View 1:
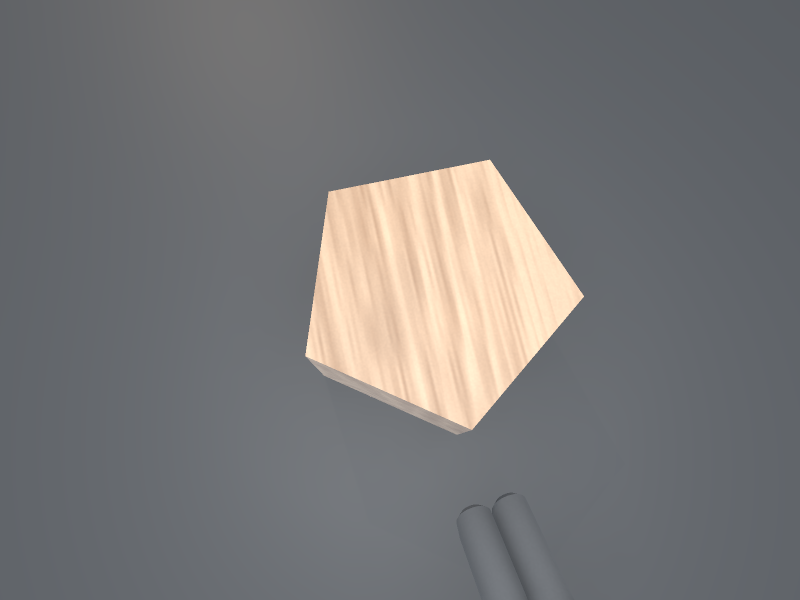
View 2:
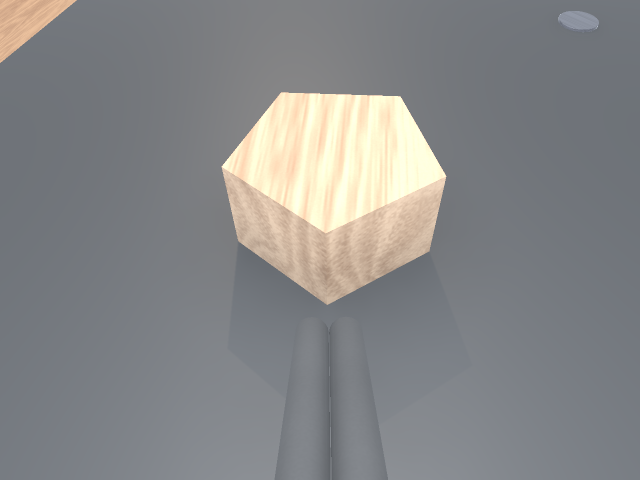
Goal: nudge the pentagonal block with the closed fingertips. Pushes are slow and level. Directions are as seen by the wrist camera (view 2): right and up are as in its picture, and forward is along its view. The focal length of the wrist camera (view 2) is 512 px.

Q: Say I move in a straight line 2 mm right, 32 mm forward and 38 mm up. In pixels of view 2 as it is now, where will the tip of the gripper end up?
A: (332, 228)

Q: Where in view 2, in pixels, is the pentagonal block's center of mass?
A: (334, 188)

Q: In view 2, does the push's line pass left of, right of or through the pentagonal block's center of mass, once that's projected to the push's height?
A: Through it

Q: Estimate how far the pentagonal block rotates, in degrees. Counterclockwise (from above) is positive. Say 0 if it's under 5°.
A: 0
